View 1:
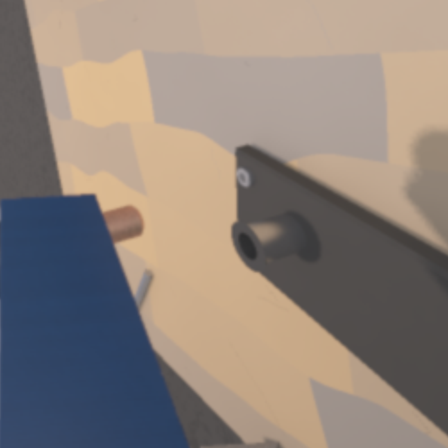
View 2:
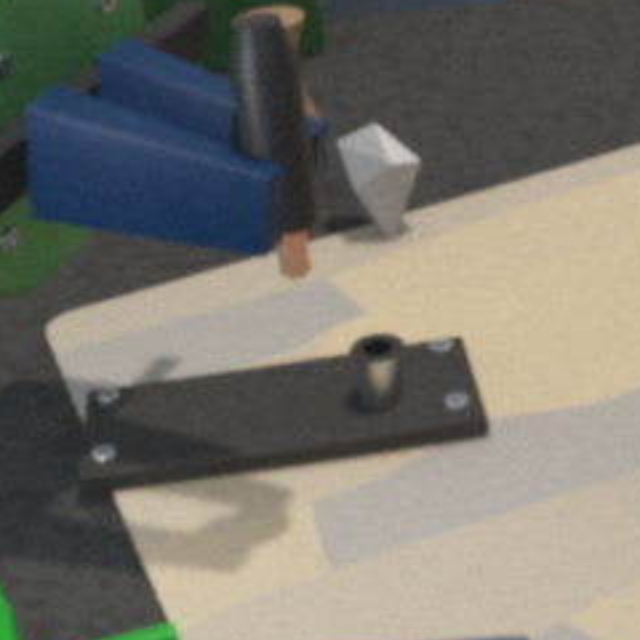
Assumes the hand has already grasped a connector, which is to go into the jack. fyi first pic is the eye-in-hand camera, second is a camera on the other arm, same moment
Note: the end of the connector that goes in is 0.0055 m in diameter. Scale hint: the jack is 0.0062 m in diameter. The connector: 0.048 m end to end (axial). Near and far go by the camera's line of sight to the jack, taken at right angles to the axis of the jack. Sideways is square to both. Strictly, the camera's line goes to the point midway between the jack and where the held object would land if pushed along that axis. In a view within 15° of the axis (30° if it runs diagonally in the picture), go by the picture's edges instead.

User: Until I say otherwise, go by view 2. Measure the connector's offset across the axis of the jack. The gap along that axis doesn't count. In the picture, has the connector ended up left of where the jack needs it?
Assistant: Yes

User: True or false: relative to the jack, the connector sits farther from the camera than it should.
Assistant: False

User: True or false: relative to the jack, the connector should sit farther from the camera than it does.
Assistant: True

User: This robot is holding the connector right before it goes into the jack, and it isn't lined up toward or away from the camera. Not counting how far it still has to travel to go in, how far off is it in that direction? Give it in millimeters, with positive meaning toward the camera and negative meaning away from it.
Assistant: +25.0 mm
